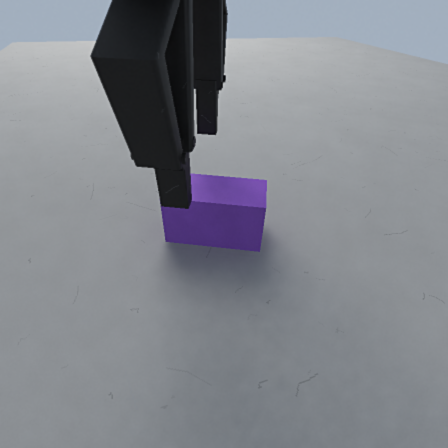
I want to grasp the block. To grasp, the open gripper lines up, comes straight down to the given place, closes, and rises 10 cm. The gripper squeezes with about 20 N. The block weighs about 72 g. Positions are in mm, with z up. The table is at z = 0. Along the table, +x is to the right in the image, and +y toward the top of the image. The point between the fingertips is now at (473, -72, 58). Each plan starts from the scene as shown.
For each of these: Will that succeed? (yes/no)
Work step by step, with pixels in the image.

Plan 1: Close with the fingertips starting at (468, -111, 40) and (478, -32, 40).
Open fingertips: (181, 225) and (206, 157)
Their height above the table: 40 mm
Way in: clear.
Between the pads: nothing. They close 3 mm short of it.
Answer: no

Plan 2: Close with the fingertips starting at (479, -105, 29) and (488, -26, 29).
Open fingertips: (202, 233) and (219, 167)
Their height above the table: 29 mm
Way in: clear.
The fingers overlap it by 8 mm from their tips.
Width at the pads: 32 mm
Once gripped, the pads press on it head-on.
Weight: about 72 g
Center of mass: (215, 211), 3 mm horizontally from the middle of where it's gripped
The pads can hold that.
Answer: yes
